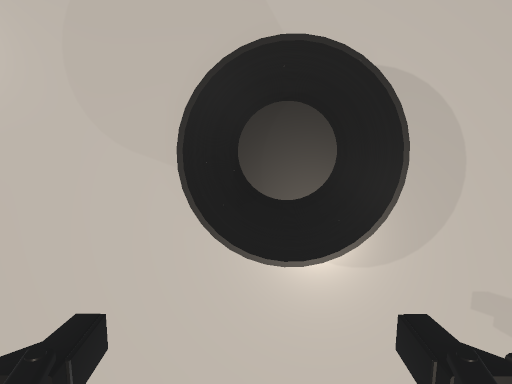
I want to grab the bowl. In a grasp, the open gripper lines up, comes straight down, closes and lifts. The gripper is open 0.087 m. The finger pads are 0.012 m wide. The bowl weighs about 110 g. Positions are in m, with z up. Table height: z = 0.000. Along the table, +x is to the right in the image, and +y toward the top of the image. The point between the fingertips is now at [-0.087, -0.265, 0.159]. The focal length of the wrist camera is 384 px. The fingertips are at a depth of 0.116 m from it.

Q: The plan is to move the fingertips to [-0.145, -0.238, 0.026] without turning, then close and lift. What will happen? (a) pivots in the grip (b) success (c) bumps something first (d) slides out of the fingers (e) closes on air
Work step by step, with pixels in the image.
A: Open fingertips: [91, 178] and [229, 179]
Their height above the table: 0.026 m
Way in: clear.
The fingers overlap it by 0.017 m from their tips.
Width at the pads: 0.017 m
Once gripped, the pads press on it about 25° from head-on.
Weight: about 110 g
Center of mass: [289, 153], 0.060 m horizontally from the middle of where it's gripped
That's more twist than the pads can resist.
Answer: a

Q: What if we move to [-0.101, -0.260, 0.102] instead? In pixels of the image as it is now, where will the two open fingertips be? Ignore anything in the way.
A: [121, 251] and [317, 251]

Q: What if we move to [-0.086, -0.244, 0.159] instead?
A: [104, 262] and [402, 263]

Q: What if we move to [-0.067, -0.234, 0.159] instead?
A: [169, 229] and [472, 231]

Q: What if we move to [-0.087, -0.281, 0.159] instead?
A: [110, 377] and [392, 377]

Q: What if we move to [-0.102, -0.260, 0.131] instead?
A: [94, 277] and [328, 277]

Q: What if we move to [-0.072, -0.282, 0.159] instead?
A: [158, 380] and [439, 380]
